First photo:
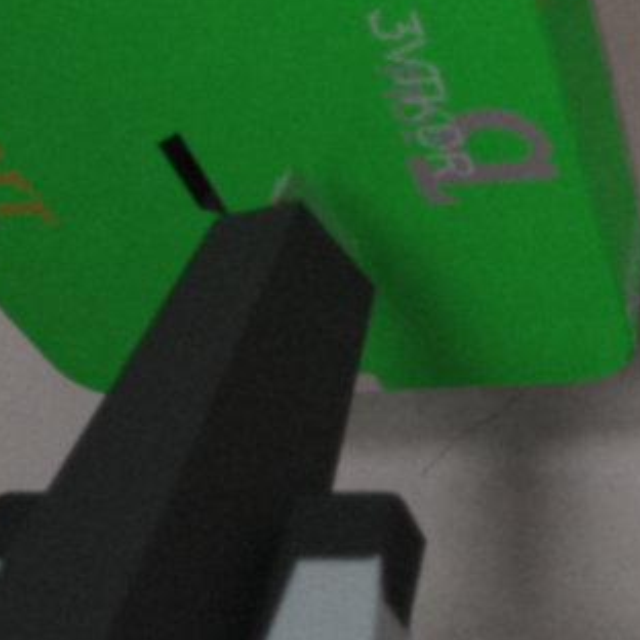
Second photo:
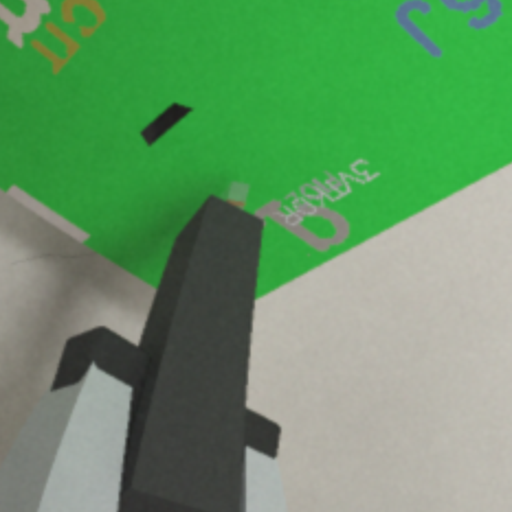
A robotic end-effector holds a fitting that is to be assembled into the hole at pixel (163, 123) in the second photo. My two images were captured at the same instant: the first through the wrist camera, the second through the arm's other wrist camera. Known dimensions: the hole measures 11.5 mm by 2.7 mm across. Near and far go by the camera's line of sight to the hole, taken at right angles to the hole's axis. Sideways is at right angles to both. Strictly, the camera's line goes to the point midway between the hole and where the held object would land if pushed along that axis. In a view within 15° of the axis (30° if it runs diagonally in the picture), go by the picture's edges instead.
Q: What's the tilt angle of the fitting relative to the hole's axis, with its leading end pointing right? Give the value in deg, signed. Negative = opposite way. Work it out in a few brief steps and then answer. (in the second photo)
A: Leading end at (226, 199)
30 mm back along its center line: (182, 387)
If it were straight, that would be at (182, 387)
The difference has a component of 0.0 px right
At about 8.27 px/mm, that's 0.0 / 8.27 = 0.0 mm
Its tail end leans asin(0.0 / 30) = 0° that way
Final answer: 0

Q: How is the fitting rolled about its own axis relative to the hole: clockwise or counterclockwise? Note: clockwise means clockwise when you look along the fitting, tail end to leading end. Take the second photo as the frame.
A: Counterclockwise

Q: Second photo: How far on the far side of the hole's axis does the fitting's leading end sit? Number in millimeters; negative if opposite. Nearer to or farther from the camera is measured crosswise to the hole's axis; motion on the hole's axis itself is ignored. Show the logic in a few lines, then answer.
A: The second photo: leading end at (226, 199), hole at (163, 123)
The first photo: leading end at (317, 207), hole at (192, 176)
Let g be the gap along the axis, d the offset away from the second photo's camera, and s the offset to the right in the second photo
s ≈ 12.0 mm
In the second photo it looks 6.7 mm out along the axis: 0.73 g + 0.68 d - 0.05 s = 6.7
In the first photo it looks 10.3 mm across the axis (right is positive): 0.91 d + 0.42 s = 10.3
Solving: g = 4.6 mm, d = 5.8 mm
Final answer: 5.8

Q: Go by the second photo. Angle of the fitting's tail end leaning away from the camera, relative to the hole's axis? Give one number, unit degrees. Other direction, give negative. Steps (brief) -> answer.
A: If it were straight, the fitting would be seen about 51° from end-on
It's seen about 51° from end-on
Its tail end leans 51 - 51 = 0°
Final answer: 0

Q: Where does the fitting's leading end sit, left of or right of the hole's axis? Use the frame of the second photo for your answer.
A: Right
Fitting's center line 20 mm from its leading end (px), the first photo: (242, 396)
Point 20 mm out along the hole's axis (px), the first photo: (101, 352)
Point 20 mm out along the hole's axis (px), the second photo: (121, 234)
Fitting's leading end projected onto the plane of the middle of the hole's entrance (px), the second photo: (232, 176)
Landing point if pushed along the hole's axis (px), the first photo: (331, 171)
